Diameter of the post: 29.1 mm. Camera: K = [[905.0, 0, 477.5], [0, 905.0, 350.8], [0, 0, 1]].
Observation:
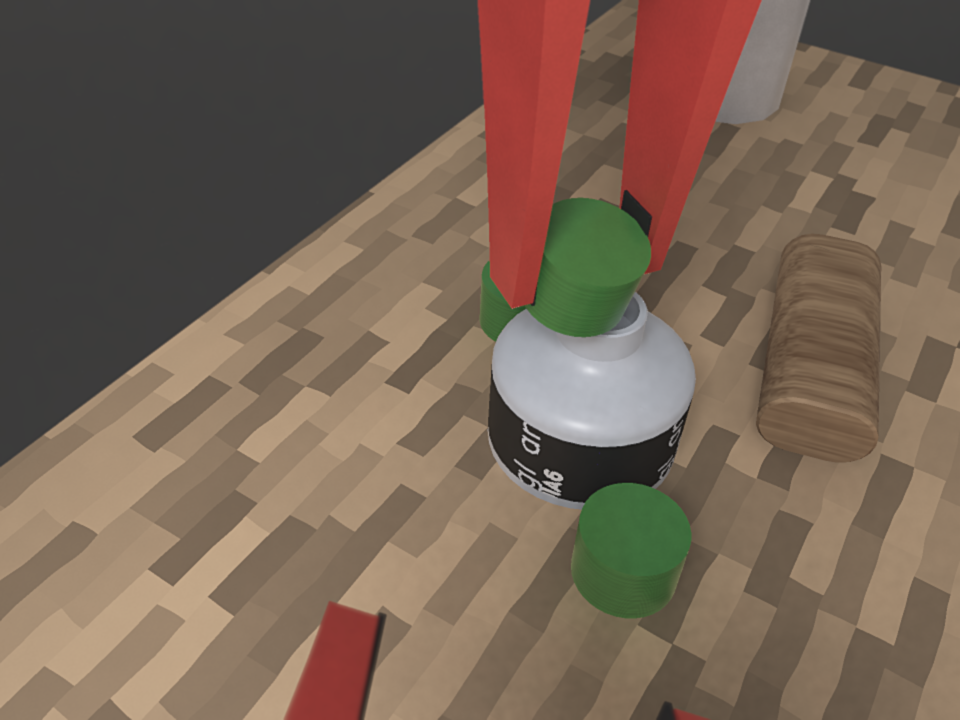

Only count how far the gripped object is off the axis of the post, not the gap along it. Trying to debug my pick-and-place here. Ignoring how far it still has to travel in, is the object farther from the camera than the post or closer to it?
Closer

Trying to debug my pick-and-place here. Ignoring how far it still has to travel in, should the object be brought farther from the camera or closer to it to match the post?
Farther

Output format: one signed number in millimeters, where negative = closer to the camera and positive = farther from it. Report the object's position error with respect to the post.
-9.3

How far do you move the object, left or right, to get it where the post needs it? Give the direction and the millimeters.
10.6 mm right

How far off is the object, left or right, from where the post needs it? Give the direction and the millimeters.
10.6 mm left

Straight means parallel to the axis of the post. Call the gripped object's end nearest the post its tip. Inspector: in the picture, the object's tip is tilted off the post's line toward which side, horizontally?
Left

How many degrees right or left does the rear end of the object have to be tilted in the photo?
10° left.

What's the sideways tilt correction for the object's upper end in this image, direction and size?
Left, 10°

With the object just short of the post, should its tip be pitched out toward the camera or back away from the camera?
Out toward the camera
